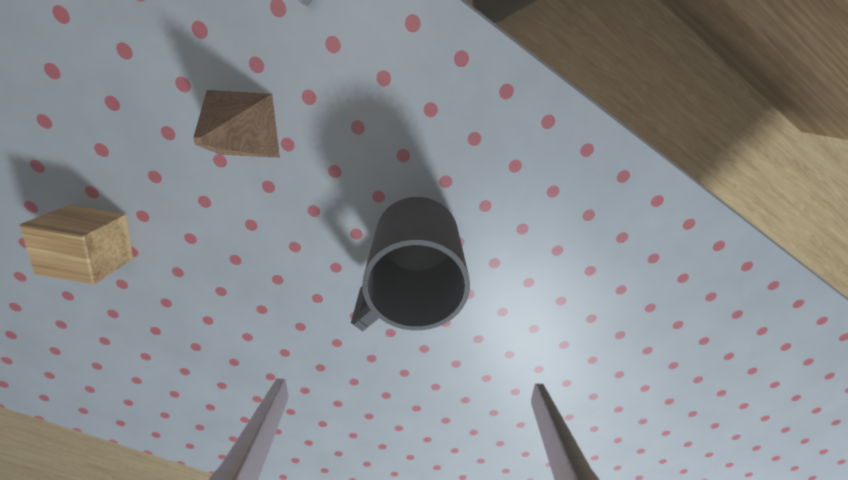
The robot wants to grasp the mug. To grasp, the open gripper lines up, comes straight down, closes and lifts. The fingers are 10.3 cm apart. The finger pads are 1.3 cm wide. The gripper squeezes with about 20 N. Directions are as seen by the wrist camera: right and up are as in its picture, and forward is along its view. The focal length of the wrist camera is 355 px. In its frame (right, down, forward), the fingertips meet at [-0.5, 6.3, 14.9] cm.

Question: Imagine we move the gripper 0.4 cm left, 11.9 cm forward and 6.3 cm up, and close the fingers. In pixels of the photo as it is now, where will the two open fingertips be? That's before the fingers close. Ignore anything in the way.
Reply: [343, 238] and [479, 242]

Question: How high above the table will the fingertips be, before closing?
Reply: 3.6 cm

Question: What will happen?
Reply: It's held firmly, and lifts cleanly.
